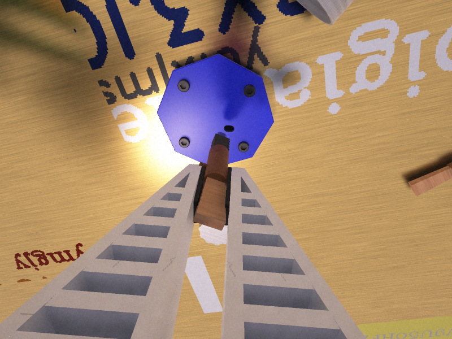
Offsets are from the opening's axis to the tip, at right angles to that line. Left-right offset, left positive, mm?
3.1 mm
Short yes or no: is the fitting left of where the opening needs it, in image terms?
Yes
